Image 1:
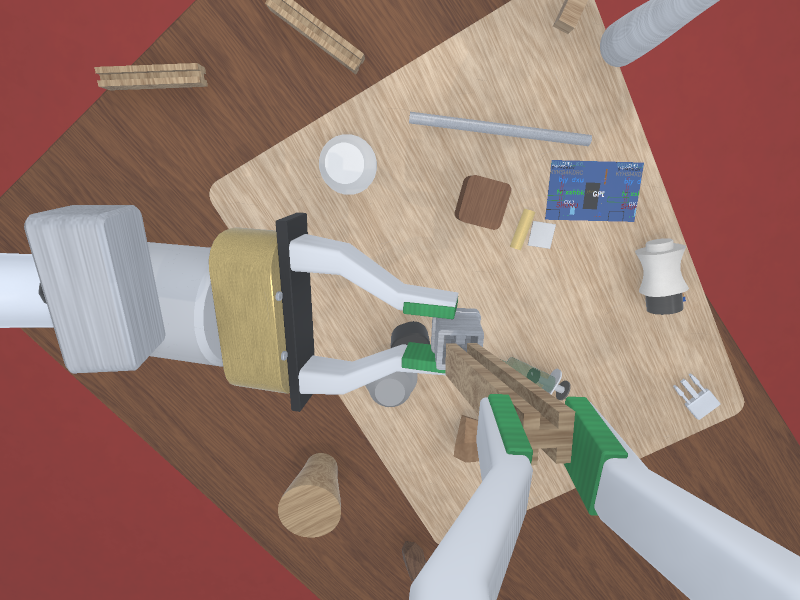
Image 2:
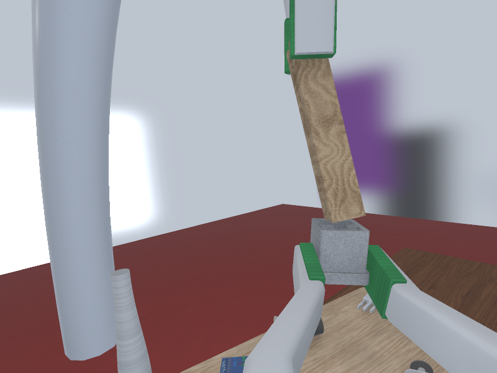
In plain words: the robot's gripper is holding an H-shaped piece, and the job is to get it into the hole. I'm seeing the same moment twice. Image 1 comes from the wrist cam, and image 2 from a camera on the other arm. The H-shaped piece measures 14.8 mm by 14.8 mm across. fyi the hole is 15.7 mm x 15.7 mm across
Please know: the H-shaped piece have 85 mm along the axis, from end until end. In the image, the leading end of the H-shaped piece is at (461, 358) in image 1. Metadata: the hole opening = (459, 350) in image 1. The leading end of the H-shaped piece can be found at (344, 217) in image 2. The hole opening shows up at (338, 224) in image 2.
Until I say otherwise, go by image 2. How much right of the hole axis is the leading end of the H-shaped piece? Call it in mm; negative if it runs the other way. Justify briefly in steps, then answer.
Tip at (344, 217), hole at (338, 224)
Gap along the axis ≈ 3.1 mm
Pushed straight in, it lands at (343, 224)
Its miss has a component of 5.0 px right
Scale that way ≈ 2.25 px/mm
Offset = 5.0 / 2.25 = 2.2 mm
Answer: 2.2
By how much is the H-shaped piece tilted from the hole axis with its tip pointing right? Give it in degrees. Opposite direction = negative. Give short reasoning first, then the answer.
Tip at (344, 217)
50 mm back along its center line: (319, 114)
If it were straight, that would be at (352, 108)
The difference has a component of 32.8 px left
At about 2.28 px/mm, that's 32.8 / 2.28 = 14.4 mm
Its back end leans asin(14.4 / 50) = 17° that way, so its tip points right
Answer: 17
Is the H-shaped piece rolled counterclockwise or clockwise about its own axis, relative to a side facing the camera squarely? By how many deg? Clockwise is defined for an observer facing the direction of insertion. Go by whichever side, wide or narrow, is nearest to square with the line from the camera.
16 deg counterclockwise
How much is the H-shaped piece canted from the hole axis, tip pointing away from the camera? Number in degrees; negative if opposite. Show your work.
If it were straight, the H-shaped piece would be seen about 77° from end-on
It's seen about 81° from end-on
Its back end leans 81 - 77 = 4° away from the camera, so its tip points towards the camera
Answer: -4
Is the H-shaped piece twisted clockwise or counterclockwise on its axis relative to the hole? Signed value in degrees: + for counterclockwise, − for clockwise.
0
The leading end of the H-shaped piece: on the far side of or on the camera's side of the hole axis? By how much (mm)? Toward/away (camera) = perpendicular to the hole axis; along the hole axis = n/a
1.2 mm to the far side
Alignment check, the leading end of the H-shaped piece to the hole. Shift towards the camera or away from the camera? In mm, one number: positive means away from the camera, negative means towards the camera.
-1.2
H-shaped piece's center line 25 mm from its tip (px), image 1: (478, 374)
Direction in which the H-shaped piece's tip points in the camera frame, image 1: [-0.15, -0.13, 0.98]
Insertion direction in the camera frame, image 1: [0.01, -0.37, 0.93]
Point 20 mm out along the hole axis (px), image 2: (341, 181)
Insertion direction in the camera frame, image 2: [-0.03, 0.99, 0.14]
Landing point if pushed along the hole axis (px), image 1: (460, 355)
